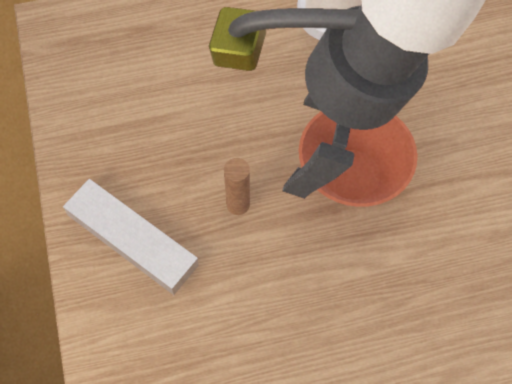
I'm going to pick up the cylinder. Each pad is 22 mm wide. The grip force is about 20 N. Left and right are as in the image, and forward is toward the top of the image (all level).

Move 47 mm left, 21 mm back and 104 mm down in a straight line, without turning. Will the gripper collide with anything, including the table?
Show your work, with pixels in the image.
Path of the gripper's tip: [304, 147] to [253, 213]
Height above the table: 137 mm to 33 mm
Nothing is in the way.
Answer: No.
